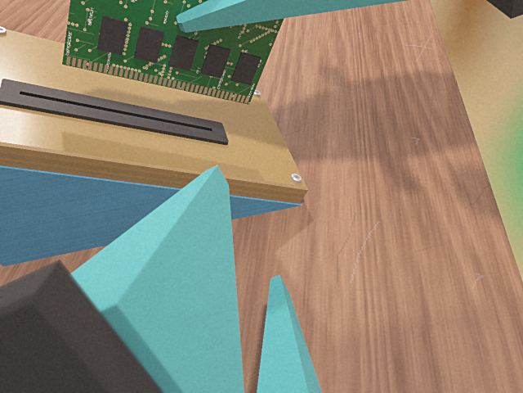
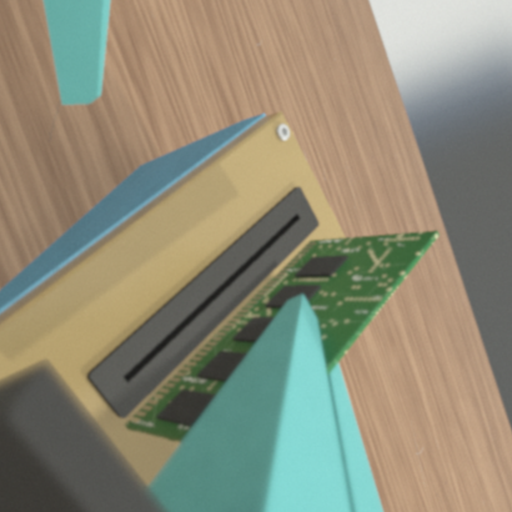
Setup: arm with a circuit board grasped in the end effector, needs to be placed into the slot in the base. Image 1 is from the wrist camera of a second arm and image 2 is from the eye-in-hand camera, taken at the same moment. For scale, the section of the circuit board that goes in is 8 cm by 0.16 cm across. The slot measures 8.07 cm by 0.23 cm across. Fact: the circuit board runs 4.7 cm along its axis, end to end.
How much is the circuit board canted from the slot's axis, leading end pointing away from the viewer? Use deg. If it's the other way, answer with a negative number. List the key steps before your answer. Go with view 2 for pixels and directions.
Leading end at (231, 322)
30 mm back along its center line: (310, 325)
If it were straight, that would be at (307, 324)
The difference has a component of 3.3 px away from the viewer
At about 2.93 px/mm, that's 3.3 / 2.93 = 1.1 mm
Its tail end leans asin(1.1 / 30) = 2° that way, so its leading end points toward the viewer
Answer: -2
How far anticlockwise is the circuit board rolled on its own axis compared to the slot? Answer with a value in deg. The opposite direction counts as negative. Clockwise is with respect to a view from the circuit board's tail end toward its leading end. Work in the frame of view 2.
-1
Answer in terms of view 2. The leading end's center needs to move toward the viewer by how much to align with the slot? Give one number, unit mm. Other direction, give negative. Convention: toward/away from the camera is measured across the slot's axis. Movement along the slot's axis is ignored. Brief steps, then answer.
View 2: leading end at (231, 322), slot at (222, 287)
View 1: leading end at (163, 85), slot at (124, 112)
Let g be the gap along the axis, d the offset away from view 2's camera, and s the offset downward in view 2
s ≈ 9.8 mm
In view 2 it looks 2.1 mm out along the axis: 0.6 g + 0.8 d - 0.03 s = 2.1
In view 1 it looks 12.3 mm across the axis (right is positive): -0.89 d + 0.46 s = 12.3
Solving: g = 15.7 mm, d = -8.8 mm
Answer: -8.8
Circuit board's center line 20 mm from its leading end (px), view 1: (175, 42)
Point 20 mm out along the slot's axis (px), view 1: (135, 72)
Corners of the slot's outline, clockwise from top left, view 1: (23, 91), (209, 127), (210, 130), (22, 94)
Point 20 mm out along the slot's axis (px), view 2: (265, 286)
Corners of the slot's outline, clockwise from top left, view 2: (126, 373), (295, 214), (298, 220), (130, 380)
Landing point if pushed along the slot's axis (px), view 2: (198, 320)
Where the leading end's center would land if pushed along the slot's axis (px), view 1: (153, 115)
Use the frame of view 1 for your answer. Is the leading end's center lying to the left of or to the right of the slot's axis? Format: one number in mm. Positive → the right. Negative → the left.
12.1
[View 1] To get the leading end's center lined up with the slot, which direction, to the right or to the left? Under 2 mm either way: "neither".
Left
